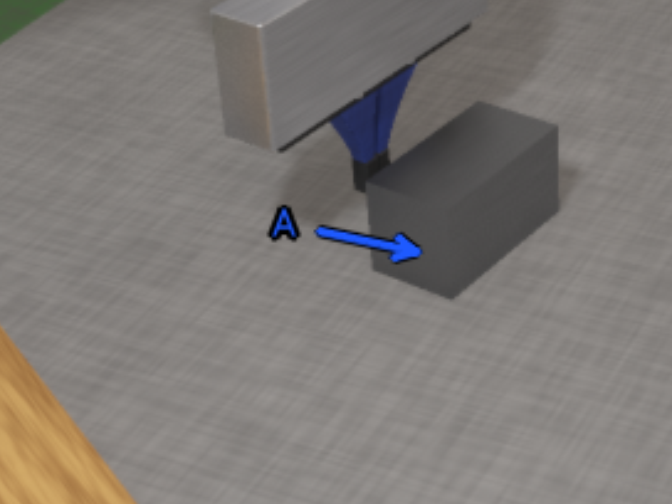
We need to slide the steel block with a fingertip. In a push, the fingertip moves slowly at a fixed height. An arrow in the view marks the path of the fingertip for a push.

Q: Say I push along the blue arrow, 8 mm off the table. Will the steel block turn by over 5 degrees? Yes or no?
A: Yes
